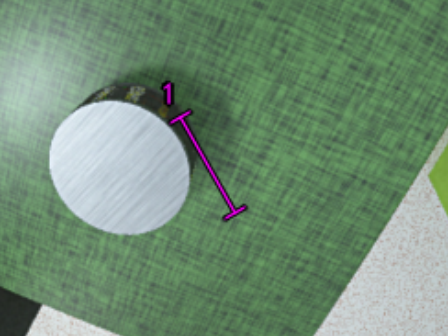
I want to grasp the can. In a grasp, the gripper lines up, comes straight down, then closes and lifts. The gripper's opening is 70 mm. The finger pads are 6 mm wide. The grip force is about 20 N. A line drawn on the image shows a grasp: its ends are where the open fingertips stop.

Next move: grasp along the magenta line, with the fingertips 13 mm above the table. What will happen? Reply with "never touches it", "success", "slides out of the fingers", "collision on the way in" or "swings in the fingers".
collision on the way in
